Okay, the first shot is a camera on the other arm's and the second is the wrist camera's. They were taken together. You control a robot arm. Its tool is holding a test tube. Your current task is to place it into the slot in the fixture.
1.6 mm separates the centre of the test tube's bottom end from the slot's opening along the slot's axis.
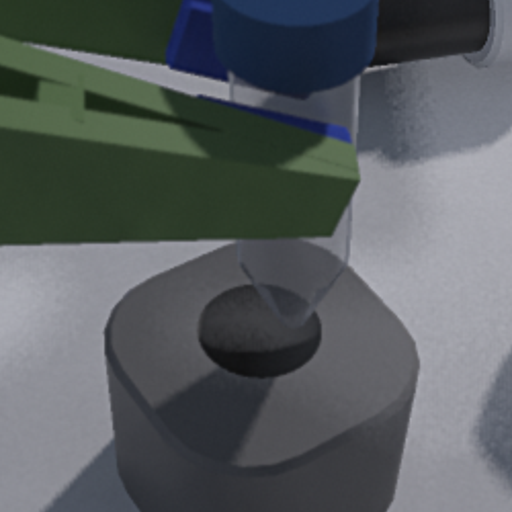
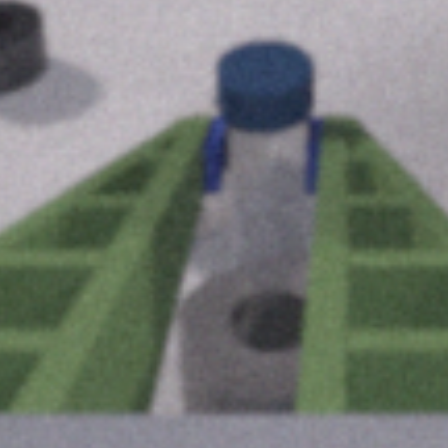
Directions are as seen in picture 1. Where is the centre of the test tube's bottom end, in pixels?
[292, 318]
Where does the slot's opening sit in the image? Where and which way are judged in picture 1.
[259, 329]
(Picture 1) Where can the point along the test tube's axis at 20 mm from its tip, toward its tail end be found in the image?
[293, 181]
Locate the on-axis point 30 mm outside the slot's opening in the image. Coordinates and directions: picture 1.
[268, 114]
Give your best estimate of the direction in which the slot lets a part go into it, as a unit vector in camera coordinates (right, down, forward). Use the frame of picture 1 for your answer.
[-0.11, 0.63, 0.77]
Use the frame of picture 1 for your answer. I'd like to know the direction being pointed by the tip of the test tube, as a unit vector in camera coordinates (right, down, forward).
[-0.06, 0.62, 0.78]
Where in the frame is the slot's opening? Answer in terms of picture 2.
[273, 320]
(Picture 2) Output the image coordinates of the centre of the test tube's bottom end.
[273, 296]
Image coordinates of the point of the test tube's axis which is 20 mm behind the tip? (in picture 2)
[269, 195]
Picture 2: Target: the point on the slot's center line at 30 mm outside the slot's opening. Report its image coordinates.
[267, 158]
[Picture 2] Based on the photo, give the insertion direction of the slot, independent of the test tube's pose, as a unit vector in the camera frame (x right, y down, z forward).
[0.00, 0.90, 0.44]
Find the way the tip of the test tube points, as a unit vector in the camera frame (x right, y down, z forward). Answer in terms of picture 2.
[0.00, 0.88, 0.47]
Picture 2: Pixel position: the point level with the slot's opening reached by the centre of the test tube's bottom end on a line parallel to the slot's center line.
[273, 304]
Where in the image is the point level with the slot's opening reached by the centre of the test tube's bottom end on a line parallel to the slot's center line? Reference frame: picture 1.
[292, 327]
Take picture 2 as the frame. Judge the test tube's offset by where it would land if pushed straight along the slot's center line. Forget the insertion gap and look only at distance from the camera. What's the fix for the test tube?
Move it toward the camera.
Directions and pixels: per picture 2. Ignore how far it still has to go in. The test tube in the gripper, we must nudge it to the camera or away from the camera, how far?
To the camera, 3.6 mm.
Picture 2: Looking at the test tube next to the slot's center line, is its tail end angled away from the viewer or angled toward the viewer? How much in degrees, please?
Toward, 2°
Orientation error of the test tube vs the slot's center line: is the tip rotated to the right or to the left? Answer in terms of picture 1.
Right
